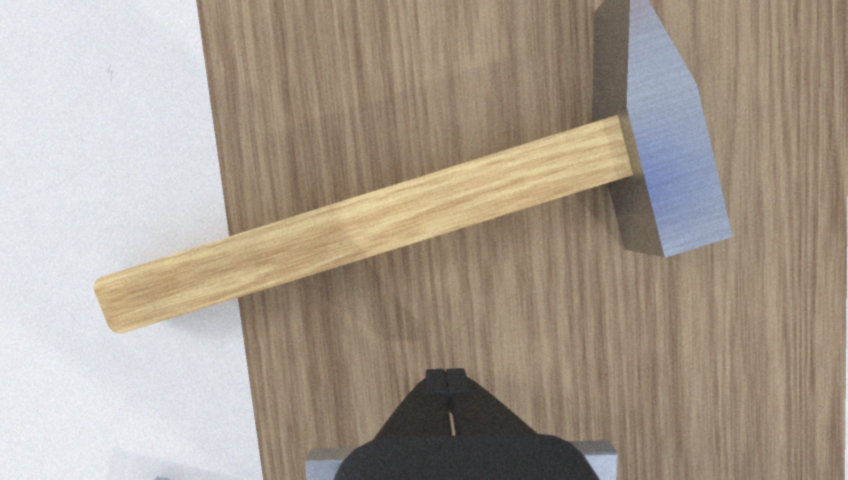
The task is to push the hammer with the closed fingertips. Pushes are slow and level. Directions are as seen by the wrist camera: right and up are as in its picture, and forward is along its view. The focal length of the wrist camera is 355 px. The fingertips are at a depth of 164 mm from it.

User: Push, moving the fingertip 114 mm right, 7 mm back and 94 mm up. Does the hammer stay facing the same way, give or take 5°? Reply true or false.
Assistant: false

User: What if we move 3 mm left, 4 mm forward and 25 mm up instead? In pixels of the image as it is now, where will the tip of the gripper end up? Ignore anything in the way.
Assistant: [438, 323]

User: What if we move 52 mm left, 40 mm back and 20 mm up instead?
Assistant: [304, 366]
